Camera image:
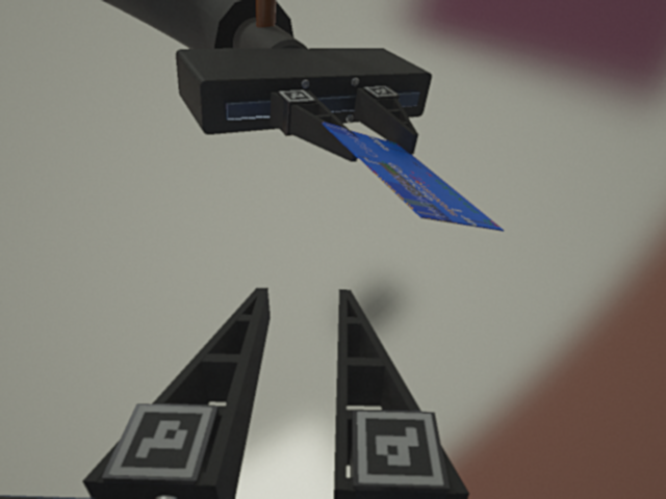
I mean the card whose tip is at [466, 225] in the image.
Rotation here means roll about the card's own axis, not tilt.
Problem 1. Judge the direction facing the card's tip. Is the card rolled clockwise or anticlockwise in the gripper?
Clockwise
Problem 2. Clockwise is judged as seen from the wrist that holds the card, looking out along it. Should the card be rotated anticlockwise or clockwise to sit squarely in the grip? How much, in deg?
Clockwise, 19°
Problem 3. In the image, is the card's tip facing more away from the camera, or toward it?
Toward
